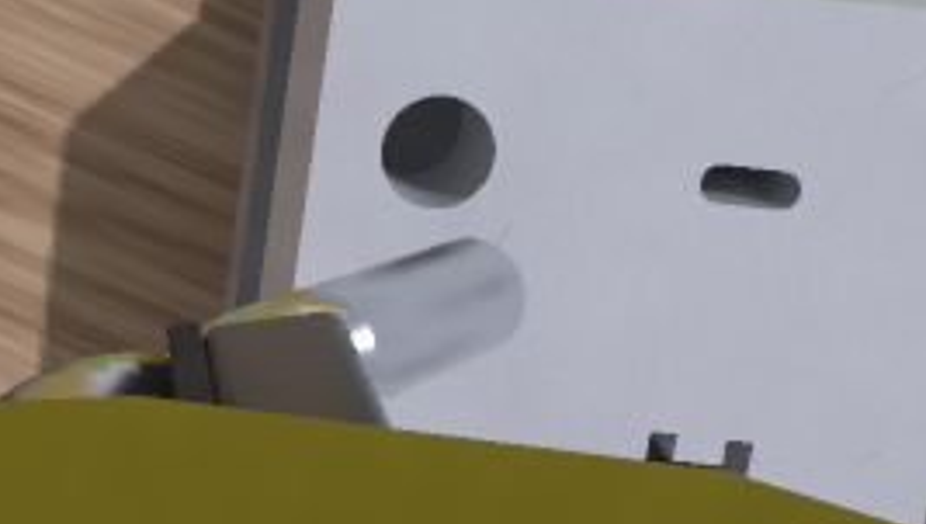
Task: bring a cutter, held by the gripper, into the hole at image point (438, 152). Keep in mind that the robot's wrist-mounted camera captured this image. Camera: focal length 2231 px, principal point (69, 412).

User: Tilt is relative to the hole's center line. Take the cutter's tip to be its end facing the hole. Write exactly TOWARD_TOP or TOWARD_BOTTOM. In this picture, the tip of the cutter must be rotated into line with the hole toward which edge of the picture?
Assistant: TOWARD_TOP

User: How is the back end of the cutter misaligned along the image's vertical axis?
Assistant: Tilted up

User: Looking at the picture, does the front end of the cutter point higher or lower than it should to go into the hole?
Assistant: lower

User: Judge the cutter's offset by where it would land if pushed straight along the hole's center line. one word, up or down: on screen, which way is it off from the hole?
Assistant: down

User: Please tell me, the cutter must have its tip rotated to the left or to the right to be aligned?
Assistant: To the left.

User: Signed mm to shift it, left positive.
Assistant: 1.8 mm
